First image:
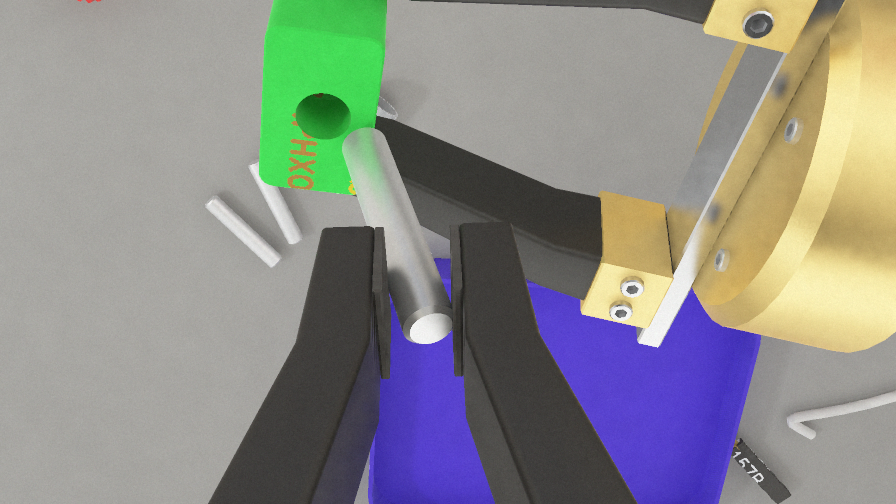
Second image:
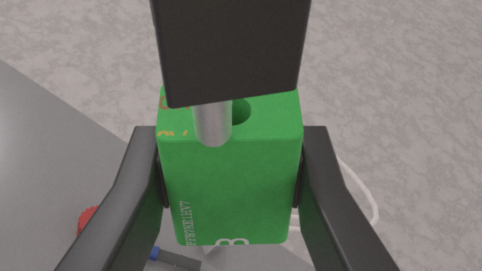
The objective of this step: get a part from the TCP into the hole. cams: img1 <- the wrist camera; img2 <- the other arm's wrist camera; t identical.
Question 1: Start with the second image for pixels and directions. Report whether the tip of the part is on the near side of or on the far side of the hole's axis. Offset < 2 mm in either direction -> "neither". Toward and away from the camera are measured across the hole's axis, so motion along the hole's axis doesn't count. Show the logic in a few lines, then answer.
The second image: tip at (213, 132), hole at (230, 110)
The first image: tip at (363, 143), hole at (323, 116)
Let g be the gap along the axis, d the offset away from the second image's camera, and s the offset to the right in the second image
s ≈ -4.5 mm
In the second image it looks -5.2 mm out along the axis: 0.69 g + 0.72 d + 0.02 s = -5.2
In the first image it looks 8.2 mm across the axis (right is positive): -1.0 d - 0.05 s = 8.2
Solving: g = 0.9 mm, d = -8.0 mm
So: Near side

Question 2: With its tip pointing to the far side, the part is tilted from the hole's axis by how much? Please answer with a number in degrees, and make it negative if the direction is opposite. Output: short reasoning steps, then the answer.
If it were straight, the part would be seen about 41° from end-on
It's seen about 26° from end-on
Its tail end leans 41 - 26 = 15° to the near side, so its tip points to the far side
So: 15

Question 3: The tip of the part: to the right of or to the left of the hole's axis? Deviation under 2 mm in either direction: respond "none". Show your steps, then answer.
Tip at (213, 132), hole at (230, 110)
Gap along the axis ≈ 1.0 mm
Pushed straight in, it lands at (213, 134)
Its miss has a component of 18.1 px left
Scale that way ≈ 4.04 px/mm
Offset = 18.1 / 4.04 = 4.5 mm
So: Left

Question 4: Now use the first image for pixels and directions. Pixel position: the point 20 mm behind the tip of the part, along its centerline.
(387, 209)

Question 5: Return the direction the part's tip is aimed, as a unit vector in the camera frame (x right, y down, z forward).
[-0.28, -0.67, 0.69]

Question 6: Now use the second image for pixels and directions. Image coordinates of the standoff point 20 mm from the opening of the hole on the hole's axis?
(229, 48)

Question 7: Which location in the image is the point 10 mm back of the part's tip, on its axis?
(212, 112)

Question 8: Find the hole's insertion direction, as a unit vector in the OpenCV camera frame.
[0.00, 0.65, 0.76]

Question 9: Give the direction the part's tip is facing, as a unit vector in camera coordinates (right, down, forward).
[-0.02, 0.44, 0.90]

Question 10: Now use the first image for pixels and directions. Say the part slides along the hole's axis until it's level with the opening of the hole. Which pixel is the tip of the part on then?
(363, 140)

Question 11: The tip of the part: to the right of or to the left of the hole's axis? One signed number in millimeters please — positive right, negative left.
8.1

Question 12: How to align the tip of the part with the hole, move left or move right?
Left
